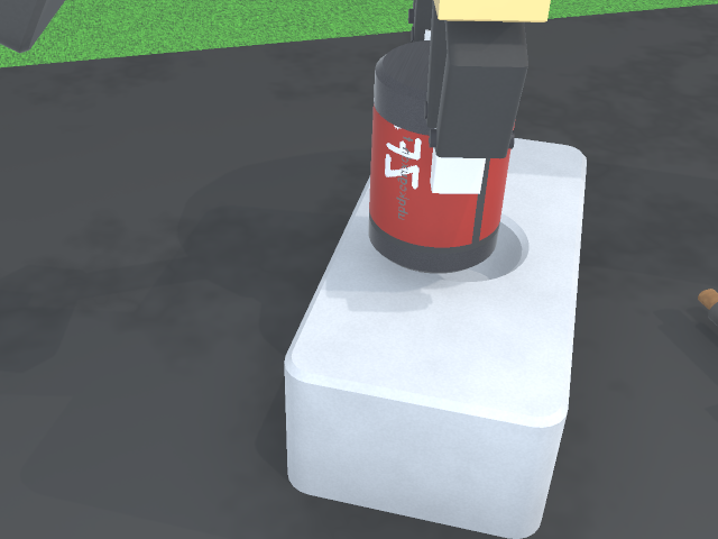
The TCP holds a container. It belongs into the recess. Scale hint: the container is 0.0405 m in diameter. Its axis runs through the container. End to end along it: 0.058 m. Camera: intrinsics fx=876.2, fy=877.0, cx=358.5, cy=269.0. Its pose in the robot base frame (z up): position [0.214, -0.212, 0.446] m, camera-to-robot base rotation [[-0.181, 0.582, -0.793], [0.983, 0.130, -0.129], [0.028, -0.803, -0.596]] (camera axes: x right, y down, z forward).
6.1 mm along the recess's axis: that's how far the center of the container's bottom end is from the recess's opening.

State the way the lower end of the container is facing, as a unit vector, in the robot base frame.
[0.00, 0.00, -1.00]
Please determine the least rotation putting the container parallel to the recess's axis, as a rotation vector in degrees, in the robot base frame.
[0, 0, 0]
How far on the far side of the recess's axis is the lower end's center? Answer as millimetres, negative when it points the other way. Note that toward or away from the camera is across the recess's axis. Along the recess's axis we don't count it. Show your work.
Lower end at (432, 239), recess at (457, 238)
Gap along the axis ≈ 6.1 mm
Pushed straight in, it lands at (430, 254)
Its miss has a component of 18.4 px nearer to the camera
Scale that way ≈ 1.76 px/mm
Offset = 18.4 / 1.76 = 10.5 mm
Answer: -10.5
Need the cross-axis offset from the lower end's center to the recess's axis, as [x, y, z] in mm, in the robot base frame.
[-10.8, 7.6, 0.0]
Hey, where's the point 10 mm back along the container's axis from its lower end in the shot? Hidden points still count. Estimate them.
(434, 212)
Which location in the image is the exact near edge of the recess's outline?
(454, 277)
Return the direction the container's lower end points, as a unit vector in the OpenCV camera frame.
[-0.03, 0.80, 0.60]
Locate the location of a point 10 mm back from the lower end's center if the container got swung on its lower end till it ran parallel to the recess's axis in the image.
(434, 212)
